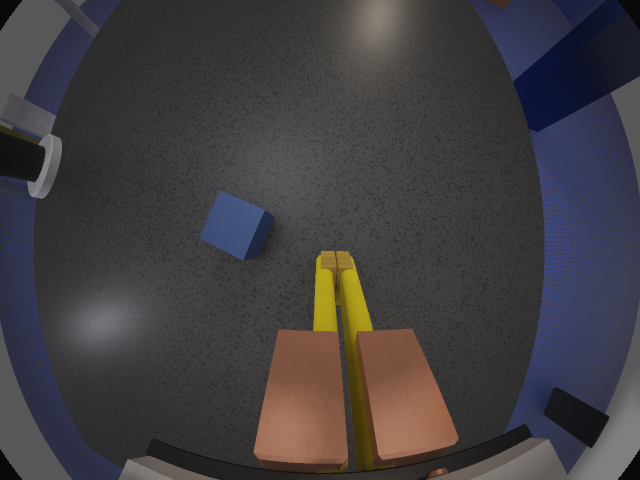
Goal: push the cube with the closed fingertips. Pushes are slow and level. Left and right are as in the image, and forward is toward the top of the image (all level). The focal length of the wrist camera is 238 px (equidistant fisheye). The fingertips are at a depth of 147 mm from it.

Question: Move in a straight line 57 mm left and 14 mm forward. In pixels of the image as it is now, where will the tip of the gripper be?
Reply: [244, 246]

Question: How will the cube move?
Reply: It slides, and turns clockwise by about 25° (seen from above).
